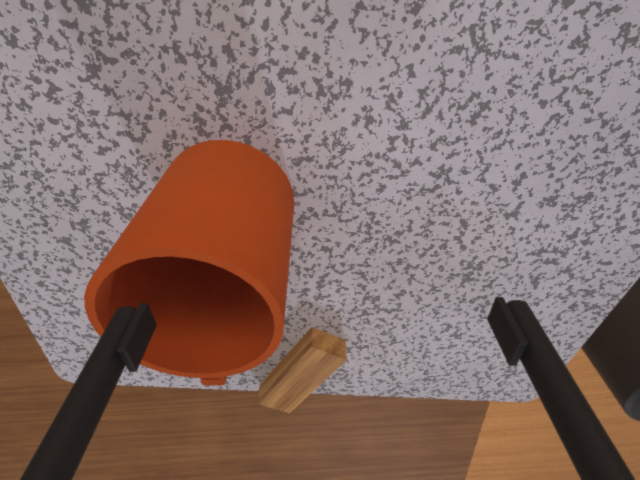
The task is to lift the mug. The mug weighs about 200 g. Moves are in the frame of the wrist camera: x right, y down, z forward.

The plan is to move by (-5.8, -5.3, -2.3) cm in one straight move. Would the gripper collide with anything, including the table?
No
